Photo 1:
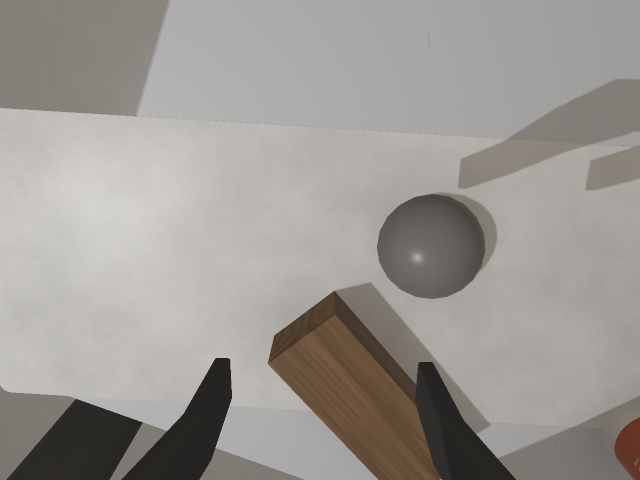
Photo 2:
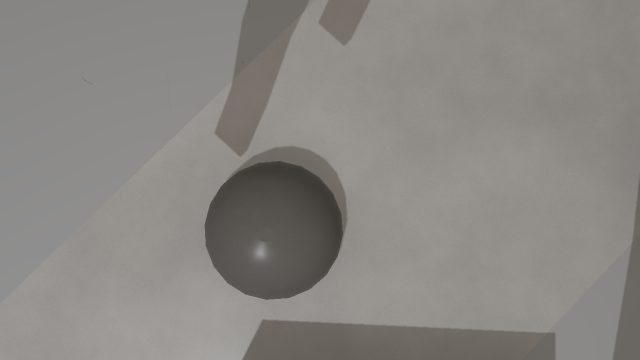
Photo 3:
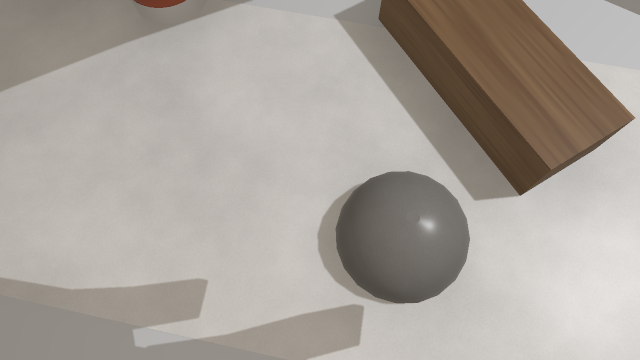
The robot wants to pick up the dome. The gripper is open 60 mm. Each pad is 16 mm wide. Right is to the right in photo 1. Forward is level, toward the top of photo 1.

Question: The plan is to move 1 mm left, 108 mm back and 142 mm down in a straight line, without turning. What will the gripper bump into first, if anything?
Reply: The wooden block
